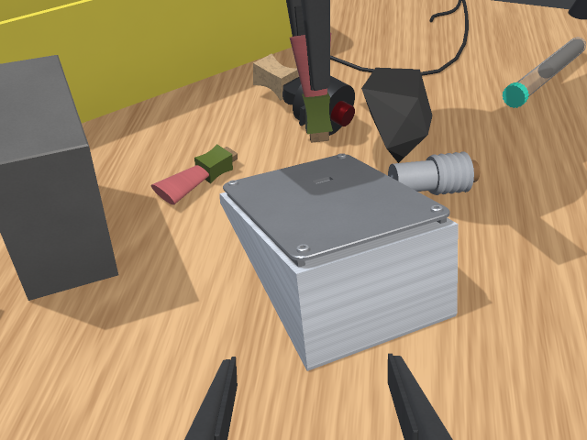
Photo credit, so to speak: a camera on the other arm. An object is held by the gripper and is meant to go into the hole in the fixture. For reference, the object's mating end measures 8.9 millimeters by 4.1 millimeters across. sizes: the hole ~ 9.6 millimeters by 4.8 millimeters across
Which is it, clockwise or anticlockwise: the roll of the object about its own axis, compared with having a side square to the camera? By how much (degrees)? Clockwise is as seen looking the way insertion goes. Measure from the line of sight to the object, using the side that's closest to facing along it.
4° anticlockwise
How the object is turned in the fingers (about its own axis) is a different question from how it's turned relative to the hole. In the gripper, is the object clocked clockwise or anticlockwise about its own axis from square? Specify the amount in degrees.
20° clockwise
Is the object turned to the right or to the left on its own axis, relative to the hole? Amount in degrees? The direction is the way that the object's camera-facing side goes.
20° left
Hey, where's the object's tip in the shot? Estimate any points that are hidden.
(319, 140)
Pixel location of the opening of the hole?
(322, 180)
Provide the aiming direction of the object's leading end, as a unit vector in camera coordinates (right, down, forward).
[0.10, 0.90, 0.42]
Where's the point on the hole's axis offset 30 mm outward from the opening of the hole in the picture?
(317, 120)
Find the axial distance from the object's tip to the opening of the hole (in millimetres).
20.2
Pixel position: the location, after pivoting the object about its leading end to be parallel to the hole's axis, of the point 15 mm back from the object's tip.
(317, 109)
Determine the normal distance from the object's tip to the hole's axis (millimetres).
0.2
